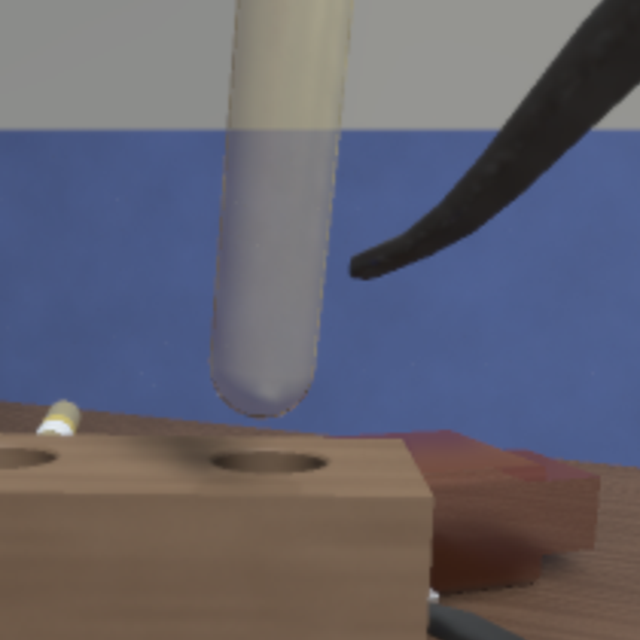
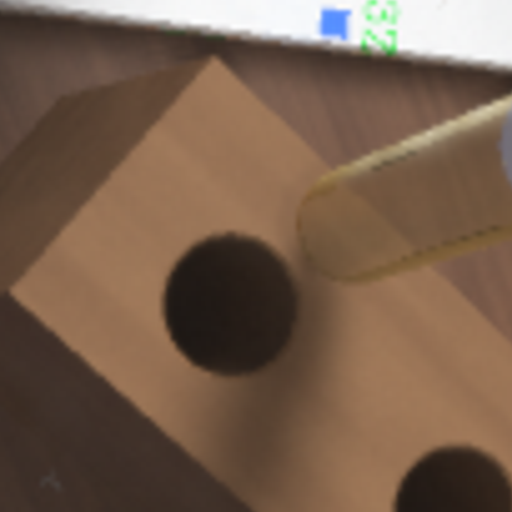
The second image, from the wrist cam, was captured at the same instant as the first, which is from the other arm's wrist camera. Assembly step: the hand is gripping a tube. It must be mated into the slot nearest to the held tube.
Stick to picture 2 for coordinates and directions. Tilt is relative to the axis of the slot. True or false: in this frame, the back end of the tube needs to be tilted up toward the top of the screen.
False
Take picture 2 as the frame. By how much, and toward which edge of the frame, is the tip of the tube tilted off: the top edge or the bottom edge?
5° toward the bottom edge
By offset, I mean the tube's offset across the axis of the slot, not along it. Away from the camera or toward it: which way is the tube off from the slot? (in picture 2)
away
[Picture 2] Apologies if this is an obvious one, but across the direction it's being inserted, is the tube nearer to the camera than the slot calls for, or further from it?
further
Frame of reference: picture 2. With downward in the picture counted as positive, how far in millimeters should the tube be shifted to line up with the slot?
+6.2 mm
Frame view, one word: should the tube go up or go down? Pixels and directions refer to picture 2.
down
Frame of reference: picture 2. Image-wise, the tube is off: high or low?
High
